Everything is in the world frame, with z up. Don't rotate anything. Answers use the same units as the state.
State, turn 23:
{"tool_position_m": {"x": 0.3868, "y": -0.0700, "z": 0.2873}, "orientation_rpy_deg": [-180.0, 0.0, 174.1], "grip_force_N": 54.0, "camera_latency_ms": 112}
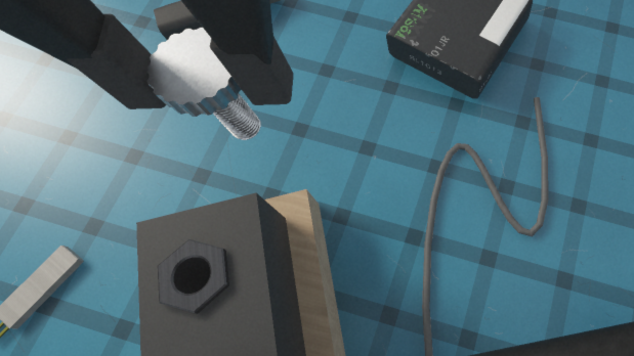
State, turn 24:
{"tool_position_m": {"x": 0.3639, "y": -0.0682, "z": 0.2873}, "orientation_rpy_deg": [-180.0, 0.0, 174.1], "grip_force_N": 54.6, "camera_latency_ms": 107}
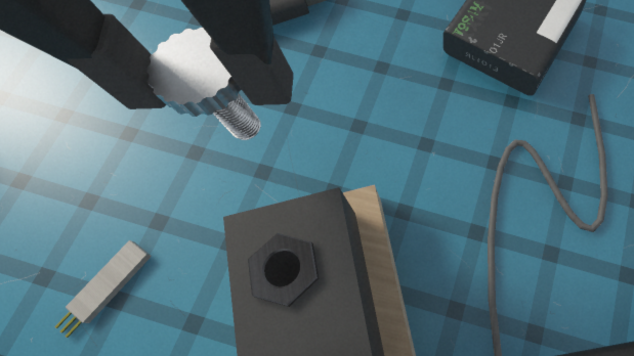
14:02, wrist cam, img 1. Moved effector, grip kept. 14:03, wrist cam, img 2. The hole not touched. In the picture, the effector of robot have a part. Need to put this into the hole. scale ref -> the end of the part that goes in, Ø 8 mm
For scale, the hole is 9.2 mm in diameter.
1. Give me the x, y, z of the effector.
{"x": 0.3639, "y": -0.0682, "z": 0.2873}
